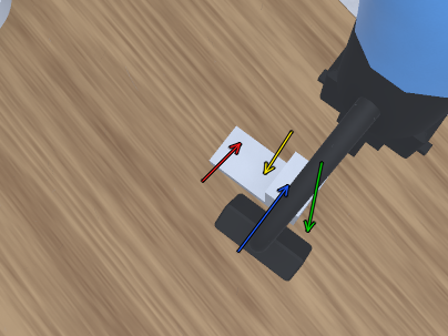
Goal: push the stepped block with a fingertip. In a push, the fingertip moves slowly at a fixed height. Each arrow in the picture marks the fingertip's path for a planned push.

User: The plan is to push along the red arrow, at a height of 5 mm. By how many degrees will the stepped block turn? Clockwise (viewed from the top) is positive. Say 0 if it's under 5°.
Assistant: 35
